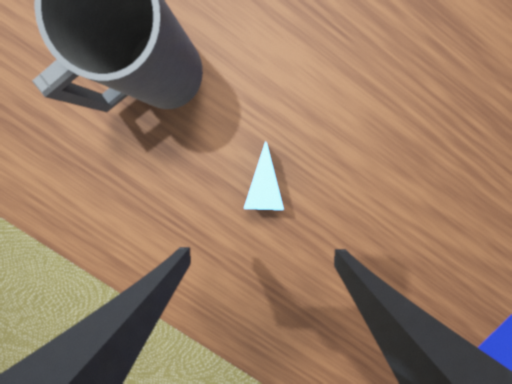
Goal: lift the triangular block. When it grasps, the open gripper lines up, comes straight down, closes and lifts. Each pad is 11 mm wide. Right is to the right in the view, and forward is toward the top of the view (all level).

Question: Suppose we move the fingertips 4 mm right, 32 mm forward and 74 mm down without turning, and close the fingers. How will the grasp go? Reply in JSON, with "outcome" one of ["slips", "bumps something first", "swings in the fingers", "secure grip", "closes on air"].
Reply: {"outcome": "secure grip"}

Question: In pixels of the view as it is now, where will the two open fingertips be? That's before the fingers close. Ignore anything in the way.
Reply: [217, 186] and [316, 186]

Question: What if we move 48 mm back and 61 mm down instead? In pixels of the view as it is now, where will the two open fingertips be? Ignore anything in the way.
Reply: [213, 278] and [311, 279]

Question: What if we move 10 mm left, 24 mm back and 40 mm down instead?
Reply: [194, 262] and [304, 264]

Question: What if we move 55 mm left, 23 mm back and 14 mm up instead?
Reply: [89, 302] and [240, 304]

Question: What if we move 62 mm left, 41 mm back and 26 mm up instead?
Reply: [65, 346] and [225, 349]

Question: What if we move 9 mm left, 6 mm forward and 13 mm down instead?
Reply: [182, 237] and [314, 239]

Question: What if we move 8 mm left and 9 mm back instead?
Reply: [177, 268] and [319, 270]

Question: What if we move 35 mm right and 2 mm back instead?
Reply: [248, 258] and [393, 260]
